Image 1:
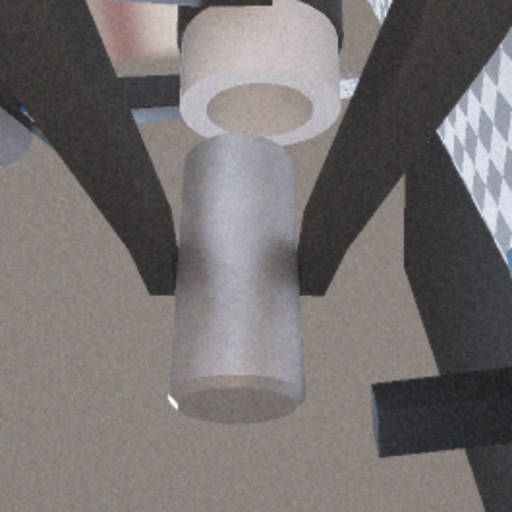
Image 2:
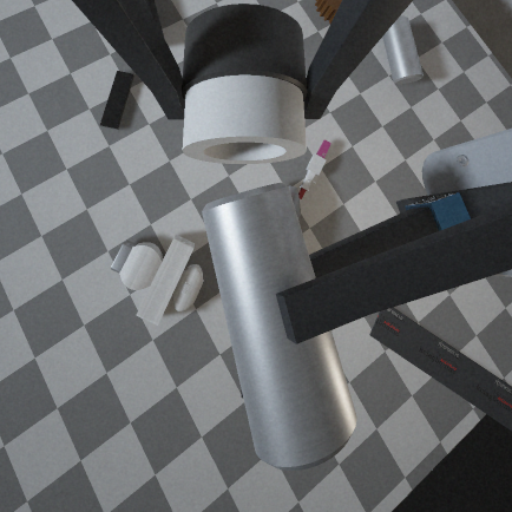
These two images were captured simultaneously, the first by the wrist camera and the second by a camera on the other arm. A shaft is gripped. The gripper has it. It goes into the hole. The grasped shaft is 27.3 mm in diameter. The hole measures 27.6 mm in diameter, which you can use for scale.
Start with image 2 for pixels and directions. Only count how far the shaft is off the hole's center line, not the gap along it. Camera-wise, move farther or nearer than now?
Farther
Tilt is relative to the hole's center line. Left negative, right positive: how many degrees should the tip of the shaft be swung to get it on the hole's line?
15°
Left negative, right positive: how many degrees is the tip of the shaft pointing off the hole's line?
-15°
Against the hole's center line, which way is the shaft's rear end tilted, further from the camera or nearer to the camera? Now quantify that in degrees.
4 degrees further
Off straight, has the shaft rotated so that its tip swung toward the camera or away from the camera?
Toward the camera
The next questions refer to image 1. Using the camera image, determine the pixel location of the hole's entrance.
[259, 112]
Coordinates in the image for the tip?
[238, 164]
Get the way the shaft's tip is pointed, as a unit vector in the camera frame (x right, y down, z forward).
[0.00, -0.85, 0.53]
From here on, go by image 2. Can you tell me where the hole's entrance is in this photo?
[244, 152]
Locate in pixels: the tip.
[244, 193]
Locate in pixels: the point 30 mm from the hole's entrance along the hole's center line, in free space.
[245, 250]
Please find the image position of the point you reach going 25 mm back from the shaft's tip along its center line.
[267, 280]
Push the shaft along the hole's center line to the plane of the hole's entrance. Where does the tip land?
[244, 148]
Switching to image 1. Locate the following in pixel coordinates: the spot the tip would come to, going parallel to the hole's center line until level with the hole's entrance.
[238, 114]
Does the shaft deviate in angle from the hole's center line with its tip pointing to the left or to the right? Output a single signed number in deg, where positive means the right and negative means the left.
-1
